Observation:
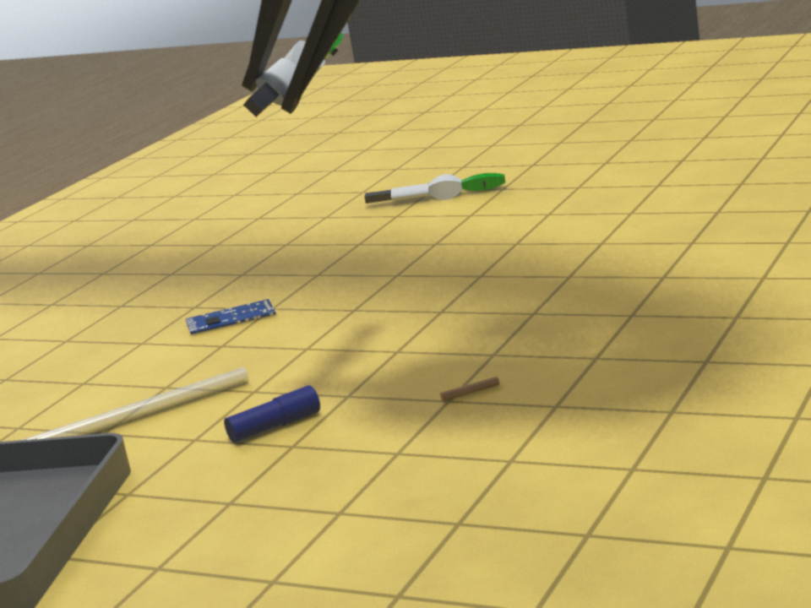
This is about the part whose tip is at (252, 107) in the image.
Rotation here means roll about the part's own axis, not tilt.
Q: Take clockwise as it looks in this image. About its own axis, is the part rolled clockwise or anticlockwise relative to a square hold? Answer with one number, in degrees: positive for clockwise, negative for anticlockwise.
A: 16
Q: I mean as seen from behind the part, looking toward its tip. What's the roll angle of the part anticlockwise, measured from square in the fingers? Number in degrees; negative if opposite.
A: 16
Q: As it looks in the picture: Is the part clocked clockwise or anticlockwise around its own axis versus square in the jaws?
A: clockwise
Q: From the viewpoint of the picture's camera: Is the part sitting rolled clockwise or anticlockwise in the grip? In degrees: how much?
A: clockwise, 16°
